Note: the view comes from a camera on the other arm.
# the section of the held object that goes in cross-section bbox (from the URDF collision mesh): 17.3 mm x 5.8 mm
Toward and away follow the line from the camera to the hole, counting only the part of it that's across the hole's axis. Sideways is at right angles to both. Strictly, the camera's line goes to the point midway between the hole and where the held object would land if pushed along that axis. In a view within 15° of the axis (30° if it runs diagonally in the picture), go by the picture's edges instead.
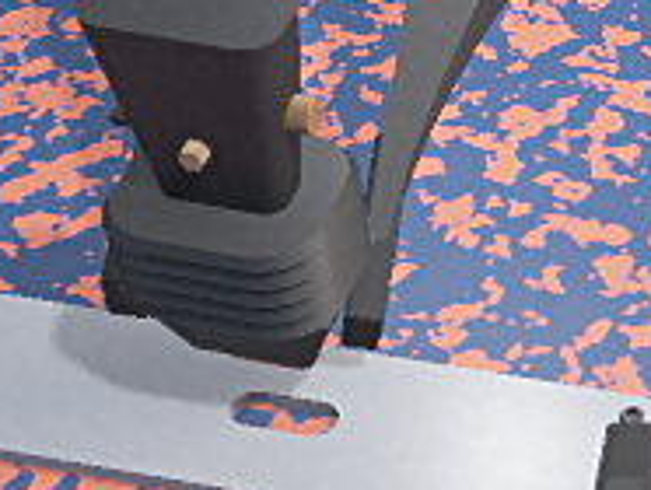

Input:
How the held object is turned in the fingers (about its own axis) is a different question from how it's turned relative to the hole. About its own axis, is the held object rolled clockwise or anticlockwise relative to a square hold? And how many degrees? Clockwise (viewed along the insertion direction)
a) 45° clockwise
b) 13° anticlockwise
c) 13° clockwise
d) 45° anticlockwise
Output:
c

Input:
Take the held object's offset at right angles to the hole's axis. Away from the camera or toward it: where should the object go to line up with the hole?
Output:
Toward it

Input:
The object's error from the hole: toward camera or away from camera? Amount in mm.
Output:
Away from camera, 7.1 mm.
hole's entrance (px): (283, 413)

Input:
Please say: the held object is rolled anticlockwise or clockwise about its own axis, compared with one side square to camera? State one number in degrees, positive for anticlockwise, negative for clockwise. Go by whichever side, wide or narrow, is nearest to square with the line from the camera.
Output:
-33
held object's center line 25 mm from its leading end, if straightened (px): (247, 245)

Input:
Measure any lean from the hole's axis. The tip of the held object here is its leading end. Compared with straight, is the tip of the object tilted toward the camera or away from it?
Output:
The tip is tilted 5° away from the camera.
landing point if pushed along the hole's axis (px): (280, 384)
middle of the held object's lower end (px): (273, 352)

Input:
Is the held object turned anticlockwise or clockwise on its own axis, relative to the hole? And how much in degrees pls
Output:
0°
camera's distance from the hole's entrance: 26.1 cm
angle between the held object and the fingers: 71°
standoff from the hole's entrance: 8.2 mm
